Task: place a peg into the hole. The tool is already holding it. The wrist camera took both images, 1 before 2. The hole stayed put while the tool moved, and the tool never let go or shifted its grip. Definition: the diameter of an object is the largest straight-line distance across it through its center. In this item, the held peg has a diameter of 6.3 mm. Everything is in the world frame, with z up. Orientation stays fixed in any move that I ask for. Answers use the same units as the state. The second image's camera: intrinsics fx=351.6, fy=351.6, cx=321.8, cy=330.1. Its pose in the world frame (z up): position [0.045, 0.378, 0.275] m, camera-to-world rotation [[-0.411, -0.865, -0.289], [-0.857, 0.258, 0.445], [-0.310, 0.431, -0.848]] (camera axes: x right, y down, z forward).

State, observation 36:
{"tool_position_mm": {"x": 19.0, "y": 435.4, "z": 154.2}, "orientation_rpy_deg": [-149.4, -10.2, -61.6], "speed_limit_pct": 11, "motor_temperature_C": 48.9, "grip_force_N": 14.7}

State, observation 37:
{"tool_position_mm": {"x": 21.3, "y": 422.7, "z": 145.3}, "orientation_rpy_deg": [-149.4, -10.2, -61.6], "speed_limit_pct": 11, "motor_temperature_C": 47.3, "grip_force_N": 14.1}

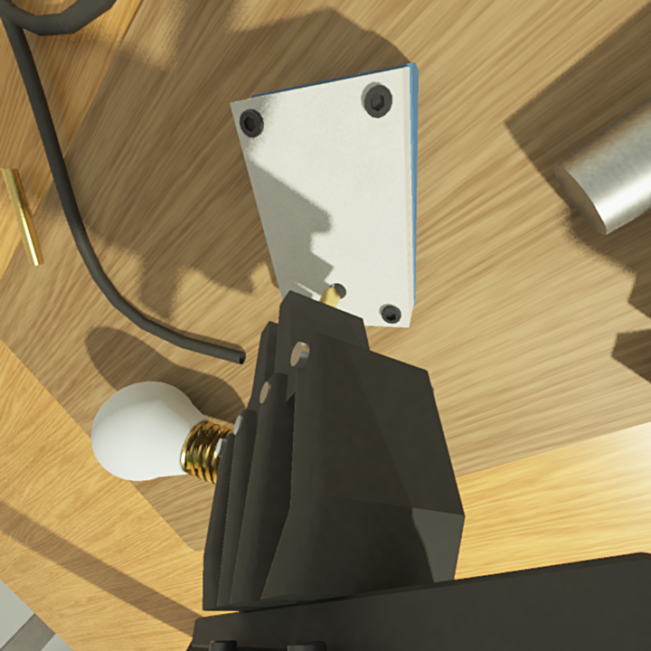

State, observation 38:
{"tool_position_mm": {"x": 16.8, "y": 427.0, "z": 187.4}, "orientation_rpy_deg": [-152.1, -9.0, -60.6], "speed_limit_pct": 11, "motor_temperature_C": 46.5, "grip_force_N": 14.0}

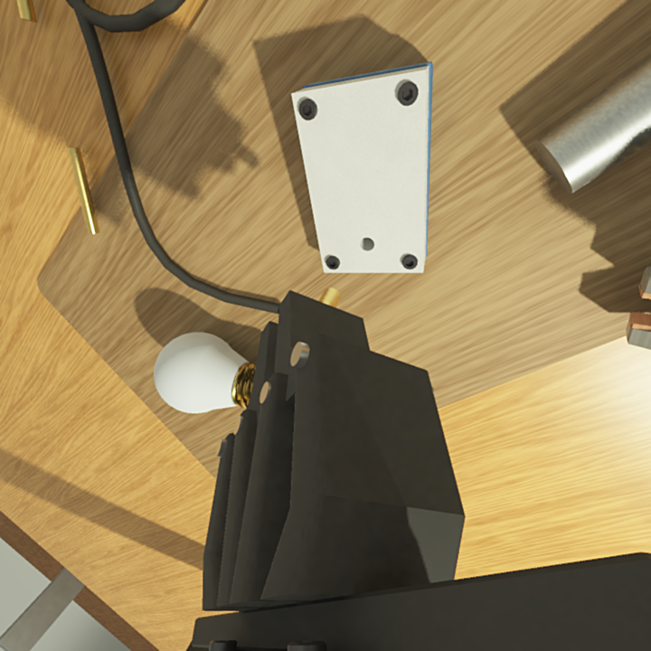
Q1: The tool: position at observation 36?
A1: {"x": 19.0, "y": 435.4, "z": 154.2}
